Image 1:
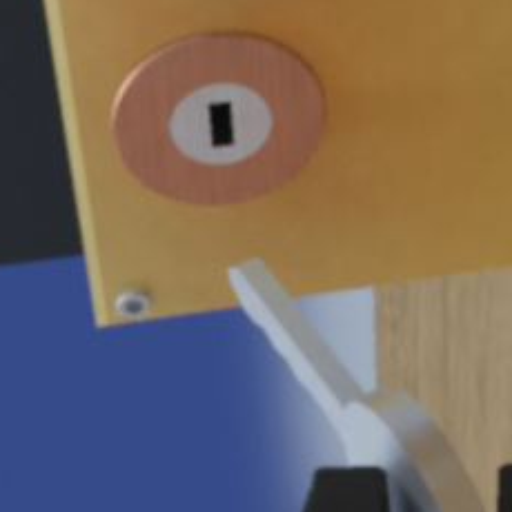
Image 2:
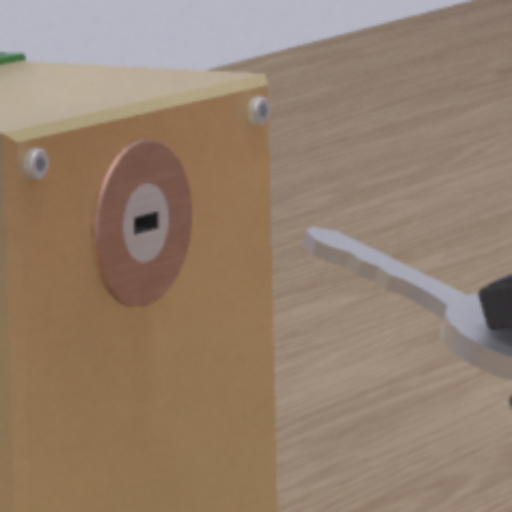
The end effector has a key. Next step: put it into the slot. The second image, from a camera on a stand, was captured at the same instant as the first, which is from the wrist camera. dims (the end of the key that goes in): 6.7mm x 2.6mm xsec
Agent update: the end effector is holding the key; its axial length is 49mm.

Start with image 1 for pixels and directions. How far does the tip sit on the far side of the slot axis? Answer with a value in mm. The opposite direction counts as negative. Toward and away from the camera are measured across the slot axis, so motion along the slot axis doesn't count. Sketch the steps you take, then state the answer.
Image 1: tip at [240, 270], slot at [221, 124]
Image 2: tip at [307, 235], slot at [145, 222]
Let g be the gap along the axis, d the offset away from image 1's camera, and s the offset to the right in image 1
s ≈ 0.0 mm
In image 1 it looks 16.3 mm out along the axis: 0.57 g + 0.82 d = 16.3
In image 2 it looks 24.9 mm out along the axis: 0.83 g - 0.54 d + 0.13 s = 24.9
Solving: g = 29.6 mm, d = -0.7 mm
=> -0.7
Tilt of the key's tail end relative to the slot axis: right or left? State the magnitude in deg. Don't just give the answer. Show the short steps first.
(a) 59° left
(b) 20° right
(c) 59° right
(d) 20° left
Tip at [240, 270]
30 mm back along its center line: [376, 449]
If it were straight, that would be at [267, 484]
The difference has a component of 112.8 px right
At about 10.93 px/mm, that's 112.8 / 10.93 = 10.3 mm
Its tail end leans asin(10.3 / 30) = 20° that way, so its tip points left
=> b
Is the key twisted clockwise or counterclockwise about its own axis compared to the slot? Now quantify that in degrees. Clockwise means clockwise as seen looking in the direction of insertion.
counterclockwise, 4°
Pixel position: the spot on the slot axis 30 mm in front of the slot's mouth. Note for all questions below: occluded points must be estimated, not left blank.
[241, 278]
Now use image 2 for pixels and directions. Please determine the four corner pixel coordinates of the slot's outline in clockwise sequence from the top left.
[133, 217], [158, 210], [158, 228], [133, 235]
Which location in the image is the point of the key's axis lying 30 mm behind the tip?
[472, 317]
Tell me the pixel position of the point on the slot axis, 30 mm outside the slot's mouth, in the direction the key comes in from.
[308, 237]
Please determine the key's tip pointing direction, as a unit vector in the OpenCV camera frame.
[-0.69, -0.40, 0.61]
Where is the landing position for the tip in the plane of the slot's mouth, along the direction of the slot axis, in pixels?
[148, 222]
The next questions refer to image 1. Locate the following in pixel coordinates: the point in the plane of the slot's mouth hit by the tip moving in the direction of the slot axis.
[220, 119]
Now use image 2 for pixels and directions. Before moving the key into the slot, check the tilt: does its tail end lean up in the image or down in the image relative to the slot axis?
down
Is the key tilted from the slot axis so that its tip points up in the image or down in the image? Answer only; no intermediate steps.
up
